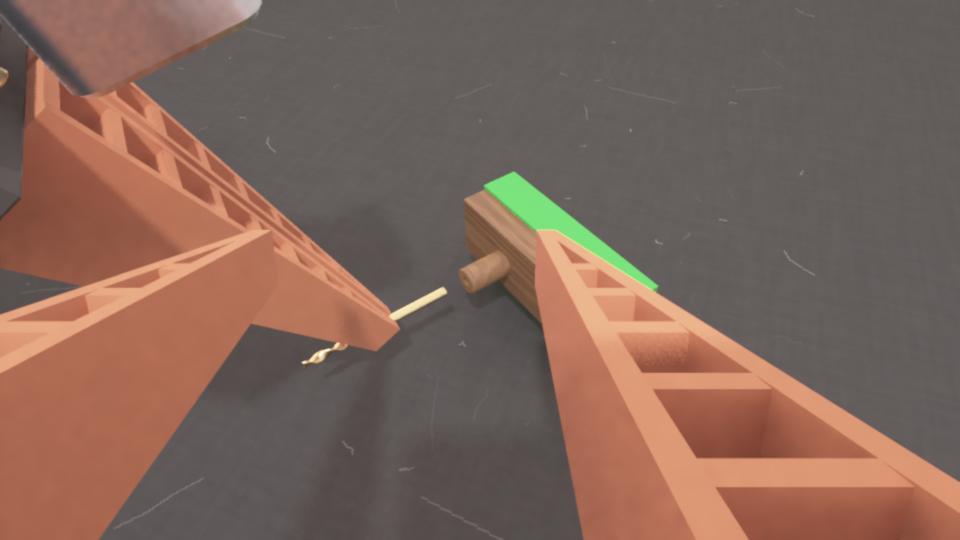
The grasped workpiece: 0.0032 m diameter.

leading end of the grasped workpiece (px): x=445, y=291
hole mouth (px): x=466, y=281
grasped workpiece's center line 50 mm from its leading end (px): x=309, y=362
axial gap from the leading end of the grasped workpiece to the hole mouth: 7 mm
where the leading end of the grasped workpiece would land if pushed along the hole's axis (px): x=463, y=281
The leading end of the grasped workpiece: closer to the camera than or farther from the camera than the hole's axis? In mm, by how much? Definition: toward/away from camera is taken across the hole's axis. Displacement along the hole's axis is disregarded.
farther, 2 mm
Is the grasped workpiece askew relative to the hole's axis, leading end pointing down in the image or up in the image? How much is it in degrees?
0.0 deg
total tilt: 0.0 deg
